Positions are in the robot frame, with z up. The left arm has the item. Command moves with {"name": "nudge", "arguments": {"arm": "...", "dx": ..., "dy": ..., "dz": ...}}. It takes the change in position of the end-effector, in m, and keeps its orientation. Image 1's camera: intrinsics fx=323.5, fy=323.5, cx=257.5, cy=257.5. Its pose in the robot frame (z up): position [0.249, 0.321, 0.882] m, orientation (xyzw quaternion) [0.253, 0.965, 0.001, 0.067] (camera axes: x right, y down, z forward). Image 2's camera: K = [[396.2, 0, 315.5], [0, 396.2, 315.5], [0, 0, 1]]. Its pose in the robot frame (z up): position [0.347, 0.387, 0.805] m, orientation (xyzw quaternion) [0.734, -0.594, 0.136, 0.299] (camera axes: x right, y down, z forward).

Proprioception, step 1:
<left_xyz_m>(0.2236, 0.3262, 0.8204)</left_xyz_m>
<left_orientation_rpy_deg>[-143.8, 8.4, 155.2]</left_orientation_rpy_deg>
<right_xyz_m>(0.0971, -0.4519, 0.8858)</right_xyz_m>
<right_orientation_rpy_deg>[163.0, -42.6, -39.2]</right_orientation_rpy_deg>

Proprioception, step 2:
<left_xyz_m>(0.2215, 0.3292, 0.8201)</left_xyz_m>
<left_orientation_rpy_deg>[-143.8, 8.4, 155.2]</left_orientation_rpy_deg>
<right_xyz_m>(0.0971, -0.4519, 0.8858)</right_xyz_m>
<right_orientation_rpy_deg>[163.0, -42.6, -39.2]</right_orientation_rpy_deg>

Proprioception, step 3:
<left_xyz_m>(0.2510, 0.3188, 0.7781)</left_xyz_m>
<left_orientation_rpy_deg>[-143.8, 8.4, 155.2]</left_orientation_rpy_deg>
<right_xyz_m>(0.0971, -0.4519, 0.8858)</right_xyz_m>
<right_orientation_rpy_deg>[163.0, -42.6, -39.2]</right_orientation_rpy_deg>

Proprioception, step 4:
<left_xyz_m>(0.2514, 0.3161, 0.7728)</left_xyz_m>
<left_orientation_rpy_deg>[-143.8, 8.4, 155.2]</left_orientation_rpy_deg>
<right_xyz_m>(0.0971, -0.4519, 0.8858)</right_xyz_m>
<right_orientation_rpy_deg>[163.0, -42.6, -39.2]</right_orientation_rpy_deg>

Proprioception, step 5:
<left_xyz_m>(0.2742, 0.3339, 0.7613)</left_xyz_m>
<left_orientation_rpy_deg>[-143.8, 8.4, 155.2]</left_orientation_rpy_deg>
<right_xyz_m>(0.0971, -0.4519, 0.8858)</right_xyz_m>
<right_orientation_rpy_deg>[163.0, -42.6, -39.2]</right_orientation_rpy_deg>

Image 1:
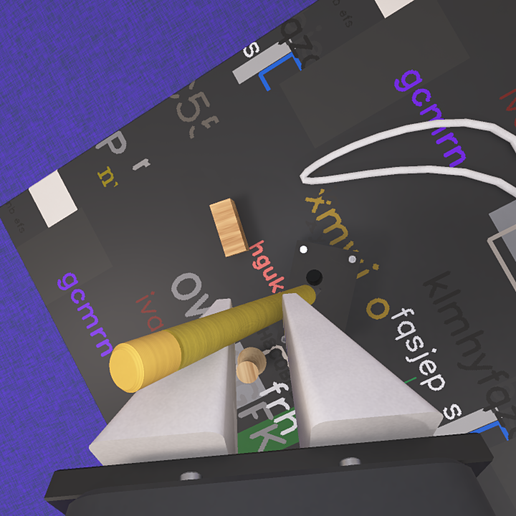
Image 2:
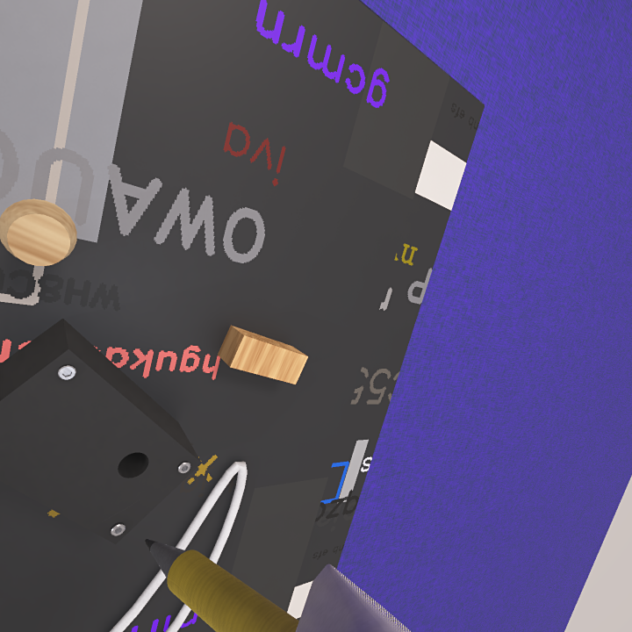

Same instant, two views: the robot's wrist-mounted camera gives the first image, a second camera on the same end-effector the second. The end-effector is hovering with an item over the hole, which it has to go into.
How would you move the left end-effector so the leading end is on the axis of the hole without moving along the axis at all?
{"name": "nudge", "arguments": {"arm": "left", "dx": 0.0003, "dy": -0.0033, "dz": 0.0000}}
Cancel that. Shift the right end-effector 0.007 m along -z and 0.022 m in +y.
{"name": "nudge", "arguments": {"arm": "right", "dx": 0.0000, "dy": 0.0220, "dz": -0.0070}}
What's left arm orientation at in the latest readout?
[-143.8, 8.4, 155.2]
